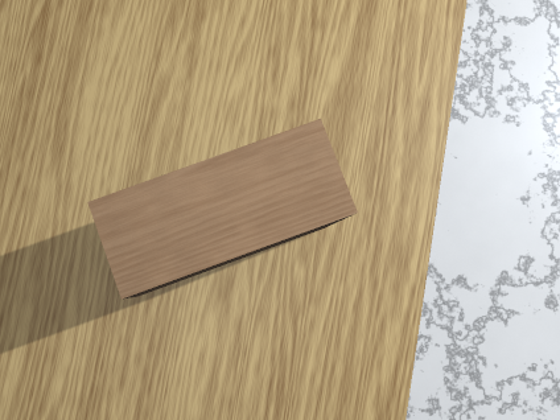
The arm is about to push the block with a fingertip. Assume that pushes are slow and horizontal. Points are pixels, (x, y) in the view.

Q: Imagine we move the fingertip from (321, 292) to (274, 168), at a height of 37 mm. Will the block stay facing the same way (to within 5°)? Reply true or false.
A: false
